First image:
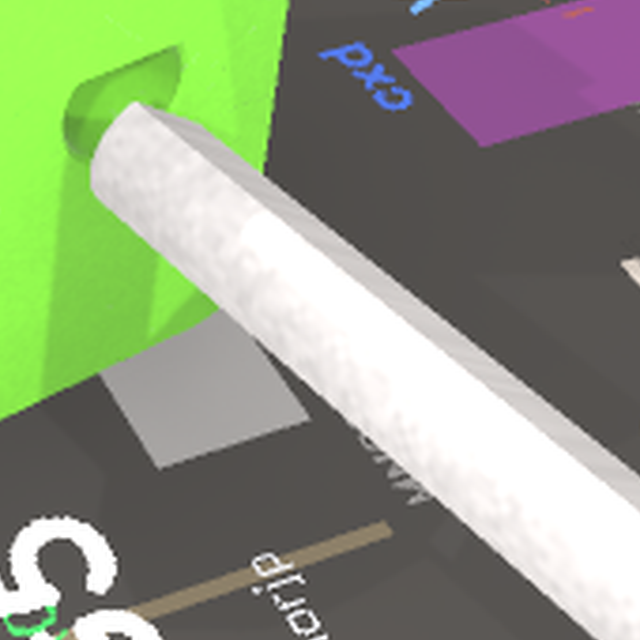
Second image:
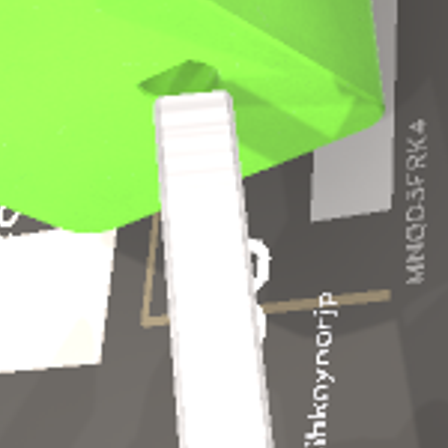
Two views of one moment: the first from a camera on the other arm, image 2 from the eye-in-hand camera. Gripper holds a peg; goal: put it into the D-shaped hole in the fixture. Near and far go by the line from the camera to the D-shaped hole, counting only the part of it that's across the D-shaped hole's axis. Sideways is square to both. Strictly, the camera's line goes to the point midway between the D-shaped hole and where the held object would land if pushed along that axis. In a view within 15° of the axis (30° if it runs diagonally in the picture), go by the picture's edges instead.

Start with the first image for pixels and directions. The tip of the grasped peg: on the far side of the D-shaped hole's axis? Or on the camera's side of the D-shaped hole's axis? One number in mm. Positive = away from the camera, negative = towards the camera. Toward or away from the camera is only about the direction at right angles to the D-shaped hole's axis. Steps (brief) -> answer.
The first image: tip at (145, 146), D-shaped hole at (126, 100)
The second image: tip at (193, 105), D-shaped hole at (179, 81)
Let g be the gap along the axis, d the offset away from the first image's camera, and s the offset downward in the first image
s ≈ 1.7 mm
In the first image it looks 3.7 mm out along the axis: 0.8 g + 0.59 d = 3.7
In the second image it looks 2.0 mm across the axis (right is positive): 0.98 d - 0.22 s = 2.0
Solving: g = 2.8 mm, d = 2.4 mm
Answer: 2.4
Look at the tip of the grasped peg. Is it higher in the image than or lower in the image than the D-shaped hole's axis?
lower
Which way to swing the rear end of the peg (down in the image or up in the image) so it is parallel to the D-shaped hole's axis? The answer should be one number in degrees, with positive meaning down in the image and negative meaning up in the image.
3
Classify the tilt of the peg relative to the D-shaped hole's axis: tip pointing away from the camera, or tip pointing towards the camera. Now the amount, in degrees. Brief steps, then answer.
If it were straight, the peg would be seen about 55° from end-on
It's seen about 57° from end-on
Its rear end leans 57 - 55 = 2° away from the camera, so its tip points towards the camera
Answer: towards, 2°
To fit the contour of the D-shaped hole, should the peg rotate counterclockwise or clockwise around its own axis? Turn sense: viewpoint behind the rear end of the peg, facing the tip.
counterclockwise
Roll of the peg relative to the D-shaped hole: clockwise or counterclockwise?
clockwise
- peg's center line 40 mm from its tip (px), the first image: (522, 460)
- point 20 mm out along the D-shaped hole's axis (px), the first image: (283, 245)
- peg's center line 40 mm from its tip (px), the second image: (219, 372)
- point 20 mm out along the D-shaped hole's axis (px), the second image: (183, 208)
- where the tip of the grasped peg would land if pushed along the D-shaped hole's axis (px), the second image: (192, 88)
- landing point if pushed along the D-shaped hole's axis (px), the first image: (124, 126)
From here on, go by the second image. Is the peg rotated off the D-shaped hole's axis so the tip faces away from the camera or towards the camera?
away
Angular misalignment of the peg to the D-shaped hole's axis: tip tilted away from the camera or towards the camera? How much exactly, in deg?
away, 2°
